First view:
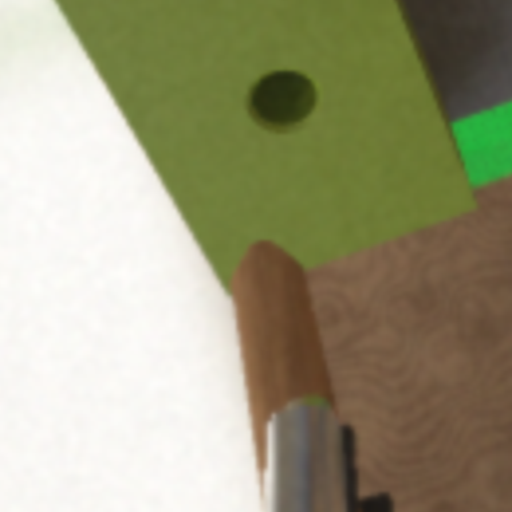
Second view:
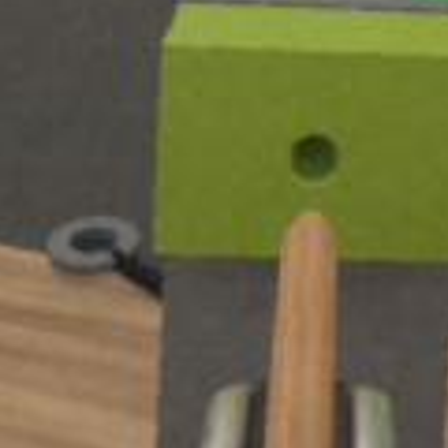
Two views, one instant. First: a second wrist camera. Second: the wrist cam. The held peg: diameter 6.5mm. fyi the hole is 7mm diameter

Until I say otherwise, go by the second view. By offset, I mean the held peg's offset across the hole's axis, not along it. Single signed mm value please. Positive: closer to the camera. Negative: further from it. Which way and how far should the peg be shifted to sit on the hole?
-3

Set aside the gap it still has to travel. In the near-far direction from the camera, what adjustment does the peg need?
Move it farther from the camera.

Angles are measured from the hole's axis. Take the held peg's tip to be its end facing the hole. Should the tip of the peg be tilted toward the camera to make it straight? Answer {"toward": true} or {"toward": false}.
{"toward": false}
